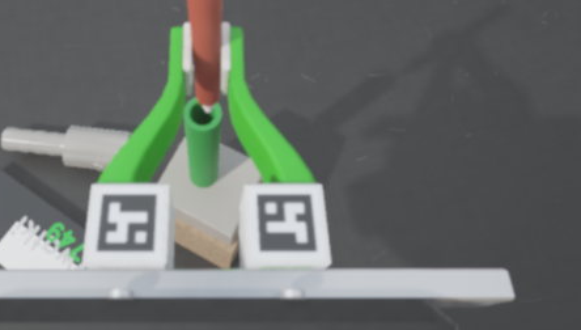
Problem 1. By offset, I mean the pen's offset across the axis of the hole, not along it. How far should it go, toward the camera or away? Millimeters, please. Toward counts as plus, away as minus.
-3 mm
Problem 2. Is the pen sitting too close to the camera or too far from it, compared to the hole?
Too close
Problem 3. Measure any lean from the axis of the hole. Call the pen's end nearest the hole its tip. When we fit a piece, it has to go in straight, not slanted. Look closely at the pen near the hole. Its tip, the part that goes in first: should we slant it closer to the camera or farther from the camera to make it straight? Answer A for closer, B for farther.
A
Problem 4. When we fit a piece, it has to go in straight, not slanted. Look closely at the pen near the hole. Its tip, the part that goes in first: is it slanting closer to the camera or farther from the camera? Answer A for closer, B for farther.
B
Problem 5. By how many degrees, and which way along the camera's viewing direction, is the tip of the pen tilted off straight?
5.0° away from the camera
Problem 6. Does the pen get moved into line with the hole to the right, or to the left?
left
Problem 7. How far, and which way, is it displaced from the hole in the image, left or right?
2 mm right
